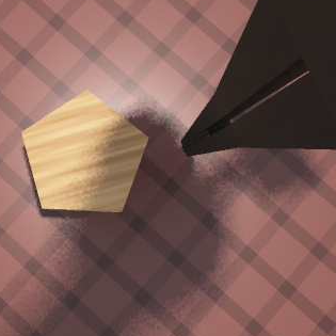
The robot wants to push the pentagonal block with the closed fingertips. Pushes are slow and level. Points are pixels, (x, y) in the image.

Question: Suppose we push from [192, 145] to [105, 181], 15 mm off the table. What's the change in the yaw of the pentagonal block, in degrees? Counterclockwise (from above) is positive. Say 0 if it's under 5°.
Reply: -22

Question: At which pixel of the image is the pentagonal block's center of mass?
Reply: [84, 158]
